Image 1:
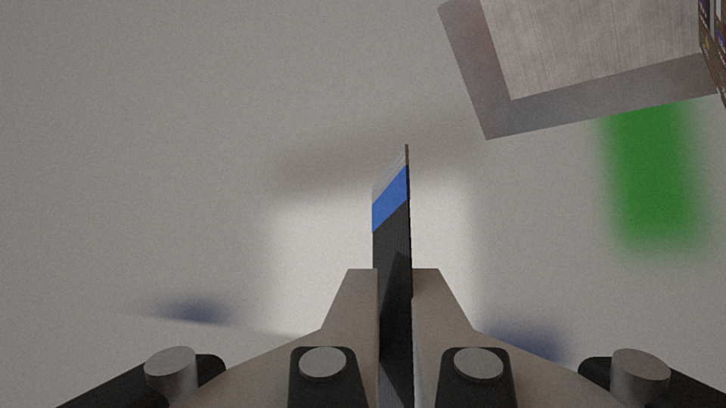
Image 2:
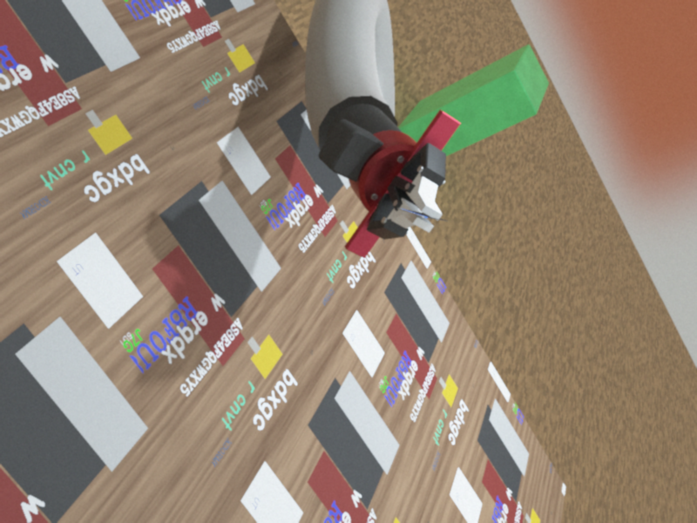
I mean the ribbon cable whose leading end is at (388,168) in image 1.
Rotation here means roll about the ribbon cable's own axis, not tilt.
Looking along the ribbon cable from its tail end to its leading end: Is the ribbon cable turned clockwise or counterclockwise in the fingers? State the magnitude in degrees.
Clockwise, 19°

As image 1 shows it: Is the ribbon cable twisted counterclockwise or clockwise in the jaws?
Clockwise
